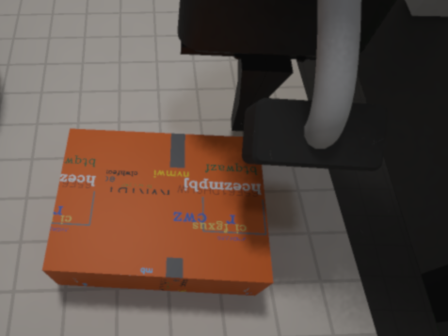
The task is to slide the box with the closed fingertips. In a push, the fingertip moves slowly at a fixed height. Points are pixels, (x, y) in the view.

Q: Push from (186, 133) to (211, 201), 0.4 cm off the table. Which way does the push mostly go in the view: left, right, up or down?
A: down

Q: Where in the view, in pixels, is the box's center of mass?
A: (160, 210)

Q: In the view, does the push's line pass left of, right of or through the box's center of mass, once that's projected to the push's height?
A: Right of it

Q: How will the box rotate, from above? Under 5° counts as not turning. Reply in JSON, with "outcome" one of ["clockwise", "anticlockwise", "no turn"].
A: {"outcome": "clockwise"}
